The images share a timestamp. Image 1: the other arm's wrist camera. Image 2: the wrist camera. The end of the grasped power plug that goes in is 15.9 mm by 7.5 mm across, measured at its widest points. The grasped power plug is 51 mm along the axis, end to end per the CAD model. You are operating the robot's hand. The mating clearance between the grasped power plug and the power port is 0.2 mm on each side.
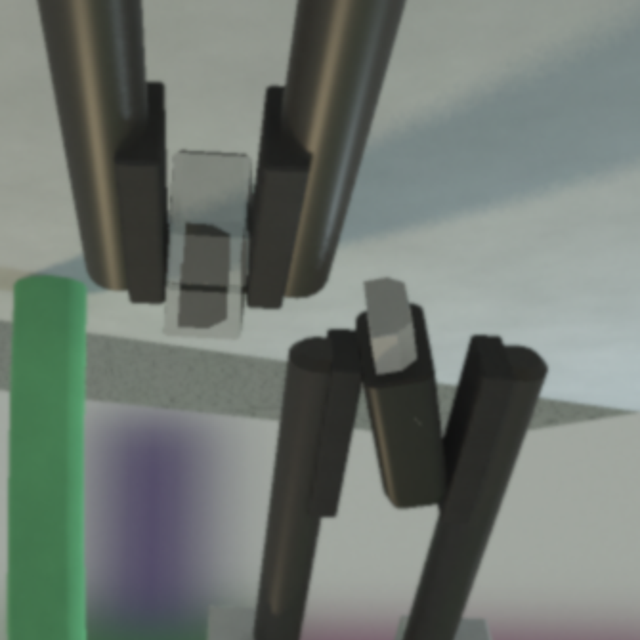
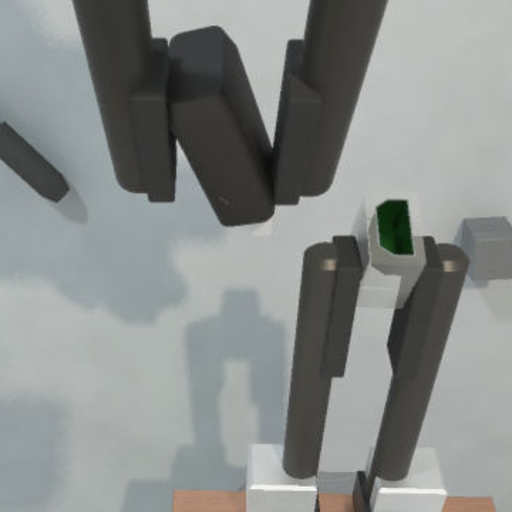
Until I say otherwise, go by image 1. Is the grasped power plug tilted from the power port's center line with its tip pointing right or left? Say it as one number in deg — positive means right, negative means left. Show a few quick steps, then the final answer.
Tip at (387, 304)
50 mm back along its center line: (412, 472)
If it were straight, that would be at (341, 471)
The difference has a component of 70.1 px right
At about 4.61 px/mm, that's 70.1 / 4.61 = 15.2 mm
Its rear end leans asin(15.2 / 50) = 18° that way, so its tip points left
Answer: -18
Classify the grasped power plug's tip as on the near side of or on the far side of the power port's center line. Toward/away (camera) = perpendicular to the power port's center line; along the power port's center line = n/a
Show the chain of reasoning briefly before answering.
Image 1: tip at (387, 304), power port at (203, 295)
Image 2: tip at (256, 209), power port at (394, 226)
Let g be the gap along the axis, d the offset away from image 1's camera, and s the offset to the right in image 1
s ≈ 33.1 mm
In image 1 it looks -1.0 mm out along the axis: 0.74 g - 0.67 d + 0.08 s = -1.0
In image 2 it looks -7.9 mm out along the axis: 0.6 g + 0.67 d - 0.43 s = -7.9
Solving: g = 2.0 mm, d = 7.7 mm
Answer: Far side
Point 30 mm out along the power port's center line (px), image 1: (194, 405)
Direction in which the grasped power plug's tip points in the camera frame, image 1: [-0.27, -0.65, -0.71]
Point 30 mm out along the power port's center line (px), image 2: (428, 147)
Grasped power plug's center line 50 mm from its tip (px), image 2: (195, 66)
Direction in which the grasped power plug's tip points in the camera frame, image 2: [0.31, 0.46, 0.83]
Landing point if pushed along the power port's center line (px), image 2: (256, 214)
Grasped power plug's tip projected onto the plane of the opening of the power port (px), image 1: (389, 296)
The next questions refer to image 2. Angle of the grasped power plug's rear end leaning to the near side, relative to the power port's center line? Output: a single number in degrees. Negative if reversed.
6
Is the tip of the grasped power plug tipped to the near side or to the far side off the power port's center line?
Far side
